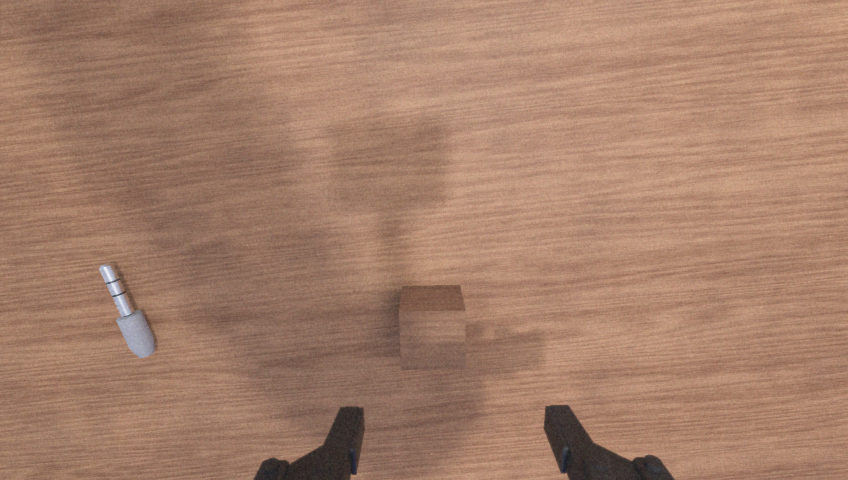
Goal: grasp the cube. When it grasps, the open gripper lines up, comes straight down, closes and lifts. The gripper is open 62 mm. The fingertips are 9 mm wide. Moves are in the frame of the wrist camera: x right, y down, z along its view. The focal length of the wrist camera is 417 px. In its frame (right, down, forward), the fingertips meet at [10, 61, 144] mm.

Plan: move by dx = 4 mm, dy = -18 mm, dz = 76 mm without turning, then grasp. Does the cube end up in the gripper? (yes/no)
yes

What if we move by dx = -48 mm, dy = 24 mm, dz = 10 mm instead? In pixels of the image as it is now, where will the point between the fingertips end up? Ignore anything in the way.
[322, 469]

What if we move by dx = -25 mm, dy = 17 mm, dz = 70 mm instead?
[395, 392]
